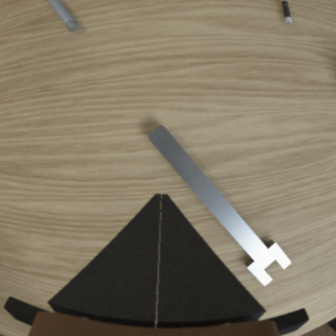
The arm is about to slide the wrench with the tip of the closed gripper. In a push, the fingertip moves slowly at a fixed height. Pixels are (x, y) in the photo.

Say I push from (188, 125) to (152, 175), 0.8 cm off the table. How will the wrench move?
It slides, and turns counterclockwise by about 20° (seen from above).
